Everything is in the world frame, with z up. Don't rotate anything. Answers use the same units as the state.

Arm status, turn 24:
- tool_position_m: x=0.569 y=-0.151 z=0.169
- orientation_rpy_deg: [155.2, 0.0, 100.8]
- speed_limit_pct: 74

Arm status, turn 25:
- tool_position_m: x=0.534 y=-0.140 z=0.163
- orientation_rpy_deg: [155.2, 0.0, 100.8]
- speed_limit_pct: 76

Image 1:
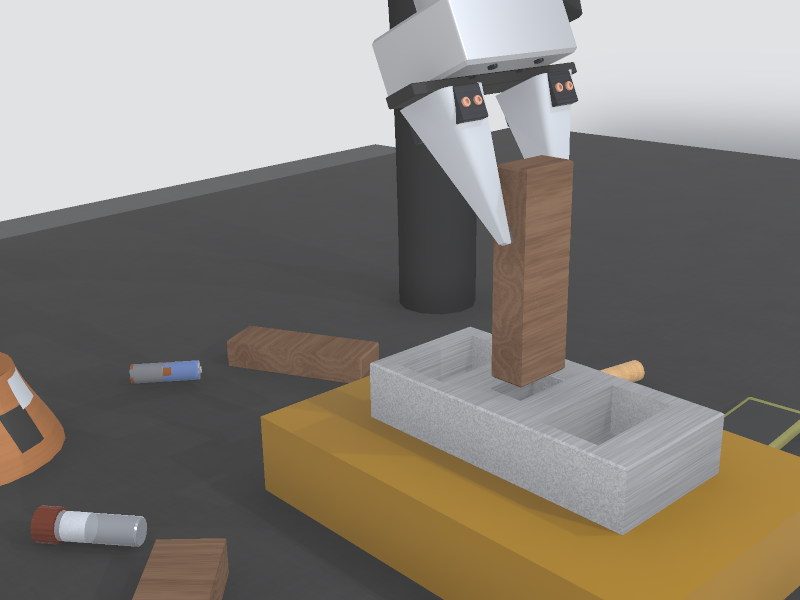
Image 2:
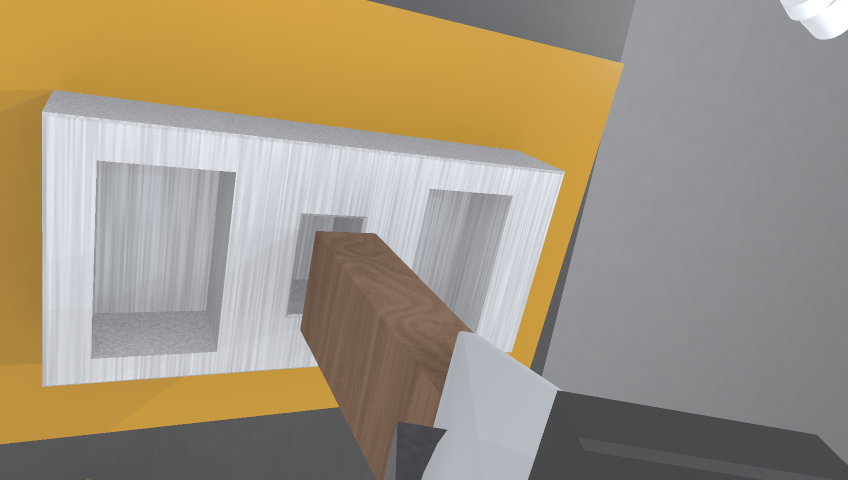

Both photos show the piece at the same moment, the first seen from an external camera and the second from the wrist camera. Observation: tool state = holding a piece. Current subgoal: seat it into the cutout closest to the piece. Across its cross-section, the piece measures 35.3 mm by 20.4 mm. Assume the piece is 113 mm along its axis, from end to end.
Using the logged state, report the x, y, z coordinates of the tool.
x=0.534 y=-0.140 z=0.163

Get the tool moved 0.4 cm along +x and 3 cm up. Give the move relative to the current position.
x=0.004 y=0.000 z=0.030
